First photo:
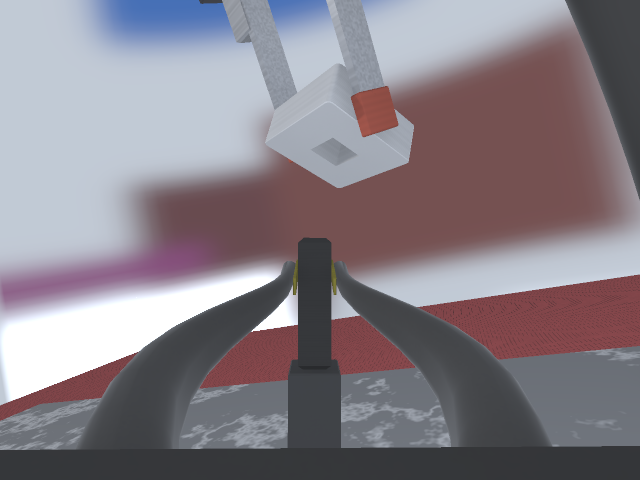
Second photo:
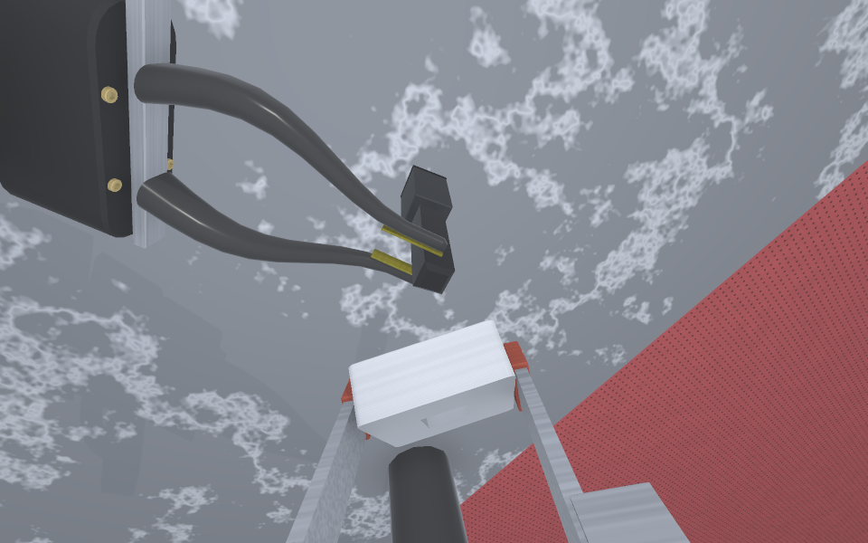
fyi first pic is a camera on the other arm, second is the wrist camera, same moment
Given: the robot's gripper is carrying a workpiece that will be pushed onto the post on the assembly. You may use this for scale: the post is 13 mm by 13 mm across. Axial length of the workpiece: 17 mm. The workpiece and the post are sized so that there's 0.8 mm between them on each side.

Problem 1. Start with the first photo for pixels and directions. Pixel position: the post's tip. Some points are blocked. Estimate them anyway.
(314, 238)
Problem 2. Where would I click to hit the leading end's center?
(334, 152)
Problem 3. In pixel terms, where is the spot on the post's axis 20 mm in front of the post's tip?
(314, 189)
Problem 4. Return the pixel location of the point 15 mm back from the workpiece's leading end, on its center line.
(341, 123)
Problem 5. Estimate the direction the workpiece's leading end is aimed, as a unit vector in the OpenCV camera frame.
[-0.21, 0.92, -0.34]
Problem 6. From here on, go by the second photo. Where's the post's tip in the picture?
(434, 281)
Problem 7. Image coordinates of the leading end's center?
(432, 365)
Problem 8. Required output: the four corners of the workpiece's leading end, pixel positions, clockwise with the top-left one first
(346, 365), (493, 317), (496, 364), (387, 400)
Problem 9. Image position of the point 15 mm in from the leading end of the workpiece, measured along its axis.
(445, 410)
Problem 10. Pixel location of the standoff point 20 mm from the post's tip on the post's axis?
(438, 316)
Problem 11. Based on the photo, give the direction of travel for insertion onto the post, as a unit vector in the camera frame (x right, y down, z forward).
[-0.08, -0.60, 0.79]
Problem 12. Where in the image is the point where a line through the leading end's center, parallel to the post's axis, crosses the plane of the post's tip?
(426, 296)
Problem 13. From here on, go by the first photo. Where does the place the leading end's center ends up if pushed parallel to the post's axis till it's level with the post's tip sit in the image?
(334, 238)
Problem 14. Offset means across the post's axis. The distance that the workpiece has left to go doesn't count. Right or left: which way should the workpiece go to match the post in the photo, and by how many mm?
Left, 8 mm
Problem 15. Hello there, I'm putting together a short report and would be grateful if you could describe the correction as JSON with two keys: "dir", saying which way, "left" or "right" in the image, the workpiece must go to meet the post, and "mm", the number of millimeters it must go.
{"dir": "left", "mm": 8}
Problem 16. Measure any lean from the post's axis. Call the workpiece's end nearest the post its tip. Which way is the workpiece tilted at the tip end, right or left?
Left
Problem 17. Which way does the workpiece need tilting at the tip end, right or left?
Right
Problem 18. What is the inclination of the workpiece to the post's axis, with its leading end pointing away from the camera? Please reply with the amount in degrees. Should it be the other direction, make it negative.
-19
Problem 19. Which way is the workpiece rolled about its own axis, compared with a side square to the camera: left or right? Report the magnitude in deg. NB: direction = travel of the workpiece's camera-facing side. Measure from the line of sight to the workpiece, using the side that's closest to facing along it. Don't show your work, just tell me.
right, 34°
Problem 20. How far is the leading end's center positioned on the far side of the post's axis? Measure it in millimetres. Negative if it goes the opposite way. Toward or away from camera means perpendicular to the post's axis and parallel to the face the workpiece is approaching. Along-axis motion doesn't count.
0
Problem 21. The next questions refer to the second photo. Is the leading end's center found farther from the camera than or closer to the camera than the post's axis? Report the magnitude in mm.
farther, 7 mm
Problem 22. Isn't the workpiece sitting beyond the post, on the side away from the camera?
Yes
